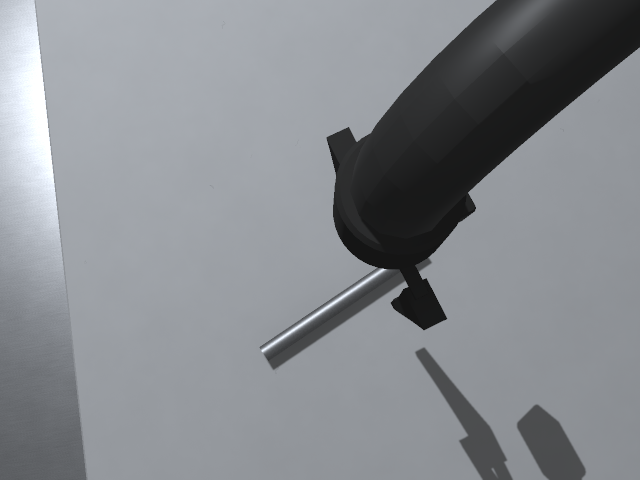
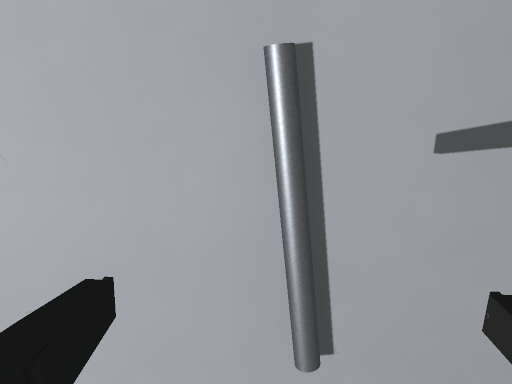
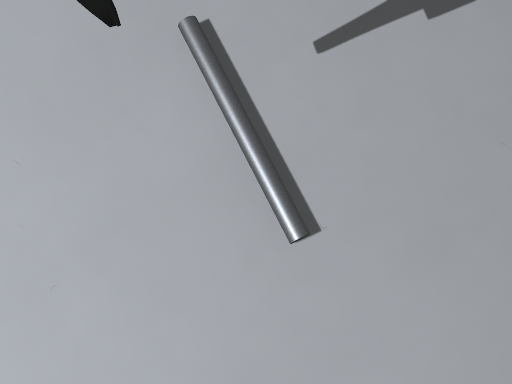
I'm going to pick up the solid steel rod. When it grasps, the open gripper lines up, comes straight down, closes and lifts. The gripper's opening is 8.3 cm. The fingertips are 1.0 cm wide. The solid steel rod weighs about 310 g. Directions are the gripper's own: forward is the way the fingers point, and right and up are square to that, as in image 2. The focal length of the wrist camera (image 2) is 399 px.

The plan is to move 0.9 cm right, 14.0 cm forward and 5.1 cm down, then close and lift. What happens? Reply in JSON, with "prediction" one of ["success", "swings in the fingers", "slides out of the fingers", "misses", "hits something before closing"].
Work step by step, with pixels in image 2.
Open fingertips: [218, 253] and [357, 258]
Their height above the table: 0.5 cm
Way in: clear.
The fingers overlap it by 1.1 cm from their tips.
Width at the pads: 1.7 cm
Once gripped, the pads press on it about 5° from head-on.
Weight: about 310 g
Center of mass: [294, 221], 2.3 cm horizontally from the middle of where it's gripped
The pads can hold that.
Answer: {"prediction": "success"}

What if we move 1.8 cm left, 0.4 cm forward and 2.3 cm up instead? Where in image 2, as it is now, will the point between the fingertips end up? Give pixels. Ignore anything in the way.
[221, 198]

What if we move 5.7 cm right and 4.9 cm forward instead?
[453, 234]

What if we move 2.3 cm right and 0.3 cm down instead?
[401, 319]

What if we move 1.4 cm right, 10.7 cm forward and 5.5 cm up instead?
[317, 69]
